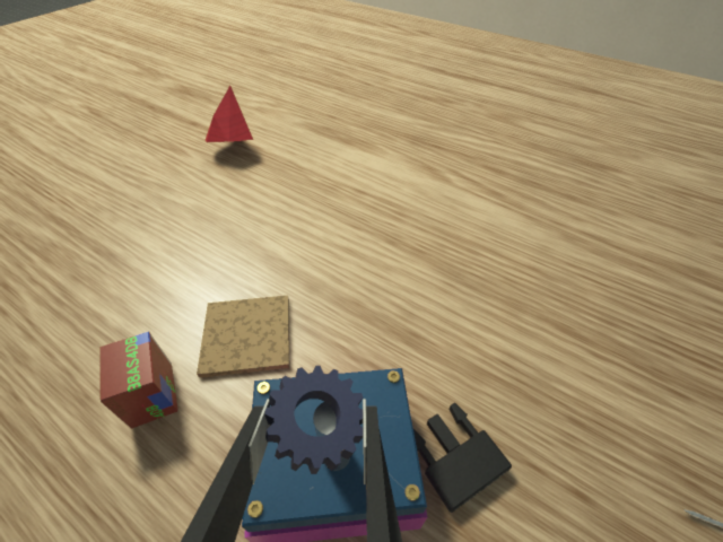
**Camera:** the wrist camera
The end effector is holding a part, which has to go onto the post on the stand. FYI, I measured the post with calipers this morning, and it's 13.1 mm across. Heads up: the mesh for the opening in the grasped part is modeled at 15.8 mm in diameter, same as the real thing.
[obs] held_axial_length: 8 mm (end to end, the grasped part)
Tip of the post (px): [330, 416]
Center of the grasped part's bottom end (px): [314, 420]
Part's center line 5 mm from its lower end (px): [316, 415]
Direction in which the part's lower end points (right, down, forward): [-0.24, 0.63, 0.74]
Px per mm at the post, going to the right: 2.8
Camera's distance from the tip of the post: 15.8 cm
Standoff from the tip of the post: 4 mm
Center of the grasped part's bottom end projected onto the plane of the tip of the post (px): [315, 425]
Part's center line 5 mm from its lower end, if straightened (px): [313, 415]
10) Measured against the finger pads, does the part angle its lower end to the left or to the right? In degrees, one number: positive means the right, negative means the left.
-14
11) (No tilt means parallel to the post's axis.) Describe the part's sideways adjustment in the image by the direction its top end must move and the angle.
Left, 13°
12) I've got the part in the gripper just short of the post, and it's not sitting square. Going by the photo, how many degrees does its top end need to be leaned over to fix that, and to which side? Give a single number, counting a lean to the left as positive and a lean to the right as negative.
13°
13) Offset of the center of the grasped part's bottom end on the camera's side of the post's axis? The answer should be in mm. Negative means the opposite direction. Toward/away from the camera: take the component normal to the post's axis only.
2
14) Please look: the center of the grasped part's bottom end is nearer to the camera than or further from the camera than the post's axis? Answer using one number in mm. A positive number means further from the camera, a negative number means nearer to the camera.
-2
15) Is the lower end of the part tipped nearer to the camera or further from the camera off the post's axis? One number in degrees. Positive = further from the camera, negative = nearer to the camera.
4
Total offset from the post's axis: 6 mm
